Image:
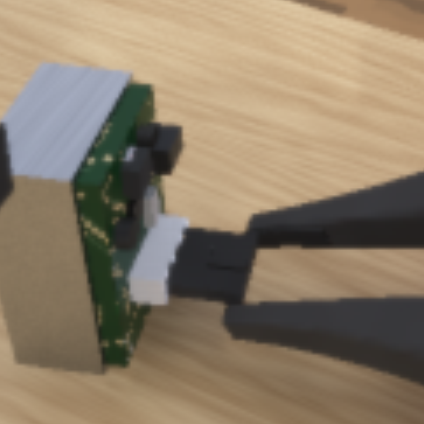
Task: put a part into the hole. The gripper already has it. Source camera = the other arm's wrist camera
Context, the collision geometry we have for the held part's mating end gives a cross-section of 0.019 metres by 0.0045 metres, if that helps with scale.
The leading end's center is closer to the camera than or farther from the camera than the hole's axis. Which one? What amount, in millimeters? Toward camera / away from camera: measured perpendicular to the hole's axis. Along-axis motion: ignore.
Unclear from this view: somewhere between 8.0 mm closer and 7.0 mm farther. I'd look again from closer, or from another side.
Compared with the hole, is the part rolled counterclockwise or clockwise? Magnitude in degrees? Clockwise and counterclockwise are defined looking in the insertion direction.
counterclockwise, 6°
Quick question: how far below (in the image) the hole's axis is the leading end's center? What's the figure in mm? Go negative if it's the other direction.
-0.1
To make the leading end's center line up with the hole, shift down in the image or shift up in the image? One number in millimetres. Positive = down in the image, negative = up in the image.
0.1
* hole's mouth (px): (176, 260)
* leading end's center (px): (177, 260)
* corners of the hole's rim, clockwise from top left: (186, 227), (187, 241), (166, 294), (165, 281)
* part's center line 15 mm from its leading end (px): (235, 267)
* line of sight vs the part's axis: 76°
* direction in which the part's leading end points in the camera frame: [-0.99, -0.11, 0.06]
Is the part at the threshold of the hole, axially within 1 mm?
yes
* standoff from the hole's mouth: 0.2 mm
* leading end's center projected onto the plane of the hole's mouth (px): (177, 260)
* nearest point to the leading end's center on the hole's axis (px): (177, 260)
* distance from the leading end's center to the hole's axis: 0.1 mm
